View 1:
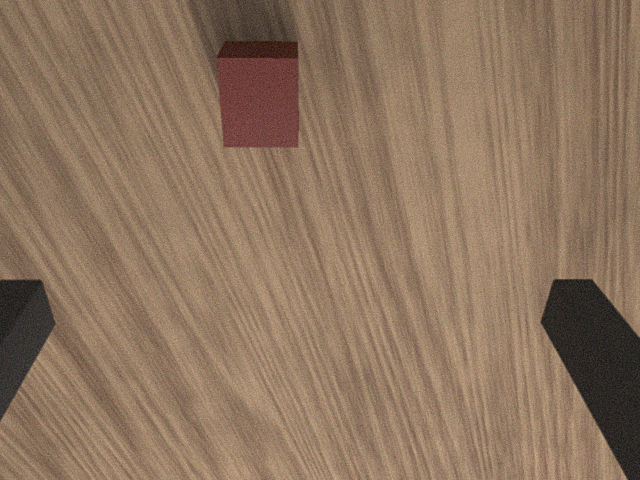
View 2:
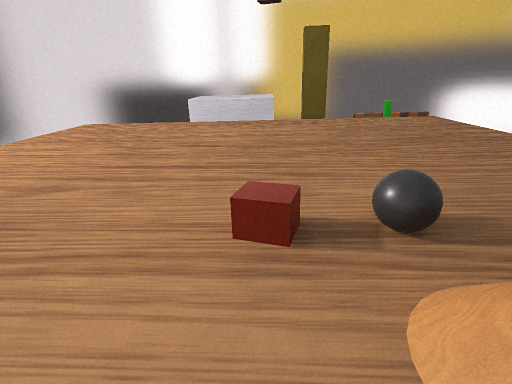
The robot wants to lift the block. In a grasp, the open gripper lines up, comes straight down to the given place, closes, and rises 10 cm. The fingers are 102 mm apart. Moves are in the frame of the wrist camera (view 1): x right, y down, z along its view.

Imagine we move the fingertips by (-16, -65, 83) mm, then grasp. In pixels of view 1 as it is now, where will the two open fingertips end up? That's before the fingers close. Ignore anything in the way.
(118, 92) and (405, 95)

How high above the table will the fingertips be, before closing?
13 mm

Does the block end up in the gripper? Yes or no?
Yes
